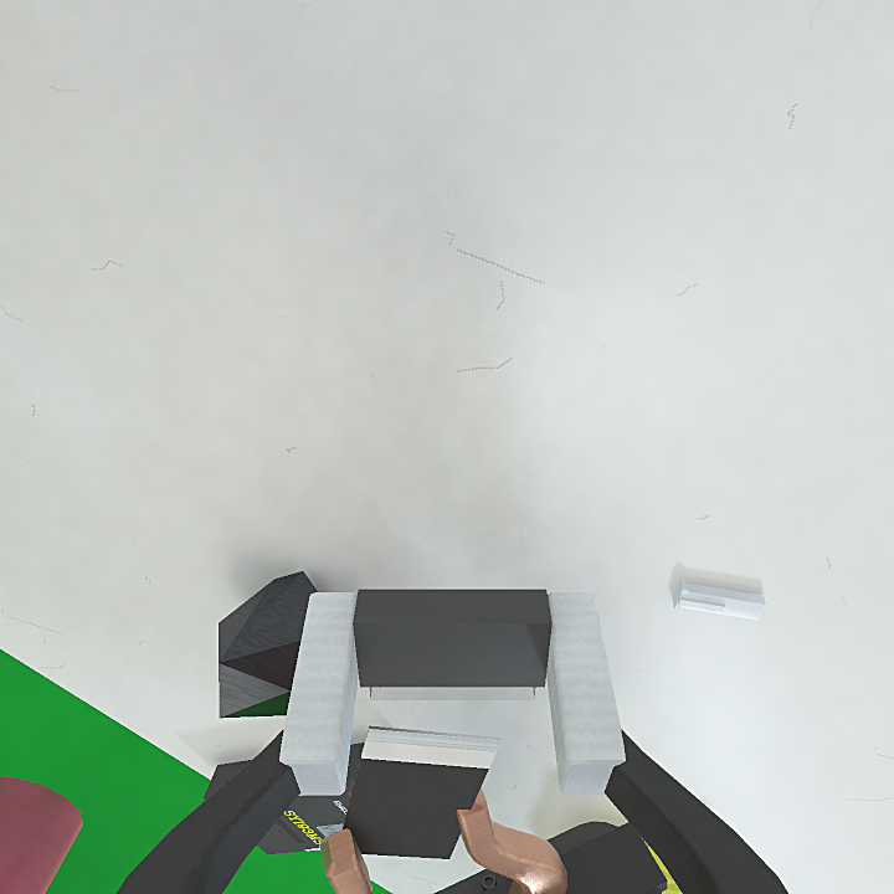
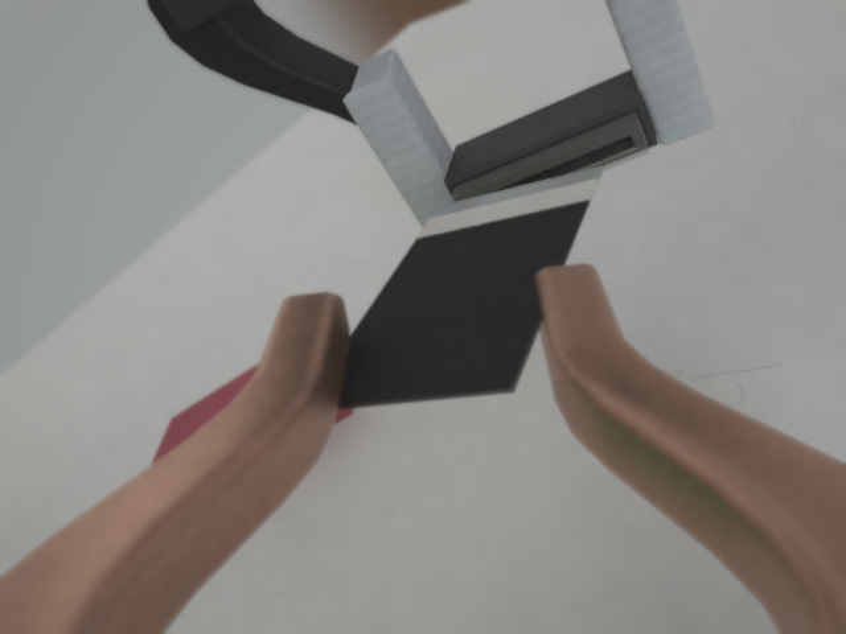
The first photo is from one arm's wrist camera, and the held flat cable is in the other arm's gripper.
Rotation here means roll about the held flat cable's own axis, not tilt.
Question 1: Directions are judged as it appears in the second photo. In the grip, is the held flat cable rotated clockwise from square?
No
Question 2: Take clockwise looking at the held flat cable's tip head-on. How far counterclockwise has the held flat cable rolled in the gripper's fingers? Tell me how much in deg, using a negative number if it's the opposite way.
-18
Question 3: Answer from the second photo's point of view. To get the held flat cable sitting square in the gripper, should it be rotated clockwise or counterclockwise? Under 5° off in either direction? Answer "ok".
Clockwise
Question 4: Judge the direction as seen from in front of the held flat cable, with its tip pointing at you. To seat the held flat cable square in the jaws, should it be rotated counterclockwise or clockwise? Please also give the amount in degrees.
18° counterclockwise
